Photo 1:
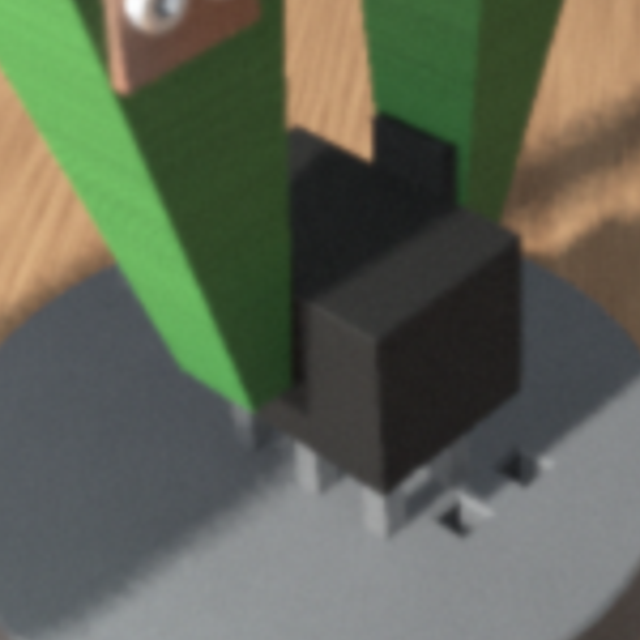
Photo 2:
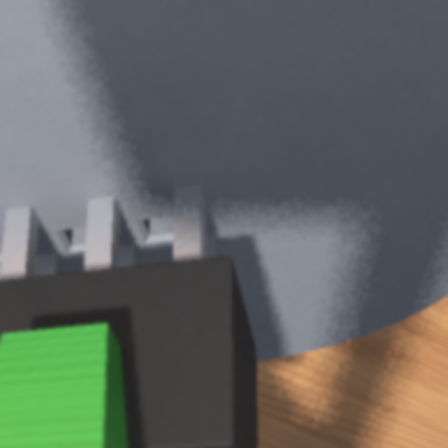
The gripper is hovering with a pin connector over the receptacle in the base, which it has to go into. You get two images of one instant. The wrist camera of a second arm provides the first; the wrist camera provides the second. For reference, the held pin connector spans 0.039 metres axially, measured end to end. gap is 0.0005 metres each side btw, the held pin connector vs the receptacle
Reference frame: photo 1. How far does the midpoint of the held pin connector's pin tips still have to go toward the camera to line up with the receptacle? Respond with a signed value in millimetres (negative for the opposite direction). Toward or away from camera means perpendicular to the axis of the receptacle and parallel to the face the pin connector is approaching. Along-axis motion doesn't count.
-1.7
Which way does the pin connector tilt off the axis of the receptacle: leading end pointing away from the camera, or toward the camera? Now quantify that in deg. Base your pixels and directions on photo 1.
1° away
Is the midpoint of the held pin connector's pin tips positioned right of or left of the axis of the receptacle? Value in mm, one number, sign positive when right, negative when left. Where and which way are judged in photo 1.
-9.7
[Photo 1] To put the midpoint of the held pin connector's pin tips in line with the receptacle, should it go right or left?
Right
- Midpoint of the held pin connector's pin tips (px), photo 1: (350, 457)
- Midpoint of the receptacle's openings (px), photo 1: (422, 448)
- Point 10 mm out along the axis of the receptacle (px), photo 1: (420, 392)
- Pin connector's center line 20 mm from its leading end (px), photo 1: (341, 344)
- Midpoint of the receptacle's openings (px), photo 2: (93, 260)
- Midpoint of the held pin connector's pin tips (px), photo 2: (115, 229)
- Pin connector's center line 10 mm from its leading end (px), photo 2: (112, 289)
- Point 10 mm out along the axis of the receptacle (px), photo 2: (90, 318)
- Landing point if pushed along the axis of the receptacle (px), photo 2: (115, 227)
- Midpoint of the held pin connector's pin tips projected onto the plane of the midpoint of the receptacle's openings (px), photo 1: (350, 459)
